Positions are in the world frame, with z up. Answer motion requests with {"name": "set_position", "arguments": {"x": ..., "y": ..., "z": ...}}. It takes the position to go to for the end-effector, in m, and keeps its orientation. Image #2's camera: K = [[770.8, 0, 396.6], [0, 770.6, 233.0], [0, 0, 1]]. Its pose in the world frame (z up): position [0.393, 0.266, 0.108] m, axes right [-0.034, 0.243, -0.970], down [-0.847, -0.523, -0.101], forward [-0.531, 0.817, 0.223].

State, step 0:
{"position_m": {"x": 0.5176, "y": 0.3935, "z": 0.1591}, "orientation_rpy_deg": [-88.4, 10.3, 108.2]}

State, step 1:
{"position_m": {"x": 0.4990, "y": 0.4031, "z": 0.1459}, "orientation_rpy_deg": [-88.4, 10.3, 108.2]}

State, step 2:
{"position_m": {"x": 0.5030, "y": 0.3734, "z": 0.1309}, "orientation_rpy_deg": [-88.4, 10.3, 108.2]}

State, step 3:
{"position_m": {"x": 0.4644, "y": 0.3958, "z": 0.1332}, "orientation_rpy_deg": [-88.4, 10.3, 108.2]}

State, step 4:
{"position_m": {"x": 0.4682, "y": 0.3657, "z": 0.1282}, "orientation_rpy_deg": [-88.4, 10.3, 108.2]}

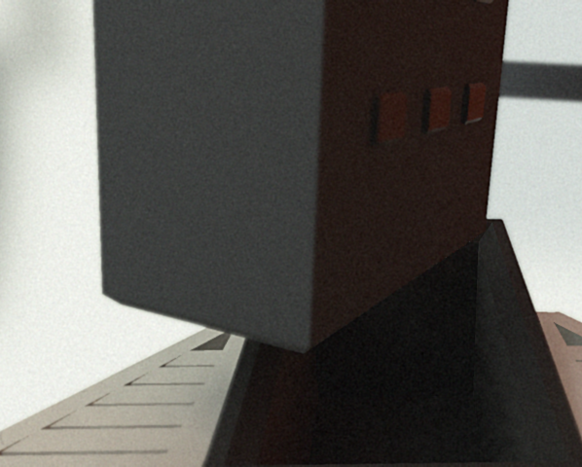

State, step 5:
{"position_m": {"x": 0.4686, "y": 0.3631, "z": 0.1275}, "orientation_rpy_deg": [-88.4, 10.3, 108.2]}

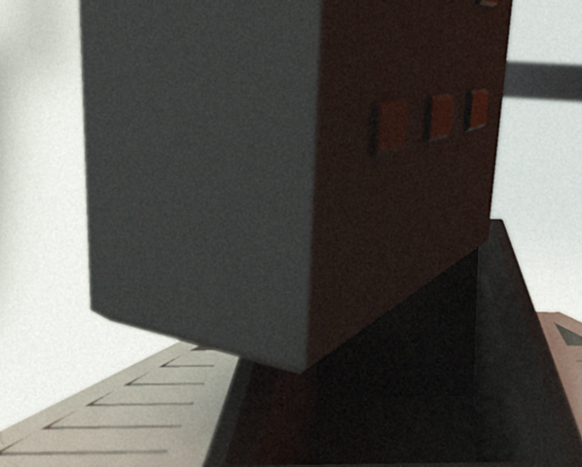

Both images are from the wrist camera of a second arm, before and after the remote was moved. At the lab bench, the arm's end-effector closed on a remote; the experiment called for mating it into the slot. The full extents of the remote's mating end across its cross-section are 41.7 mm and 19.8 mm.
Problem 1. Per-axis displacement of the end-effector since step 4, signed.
{"x": 0.0004, "y": -0.0026, "z": -0.0007}

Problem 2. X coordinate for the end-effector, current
0.4686 m

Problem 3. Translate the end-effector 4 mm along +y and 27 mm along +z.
{"name": "set_position", "arguments": {"x": 0.4686, "y": 0.3671, "z": 0.1545}}
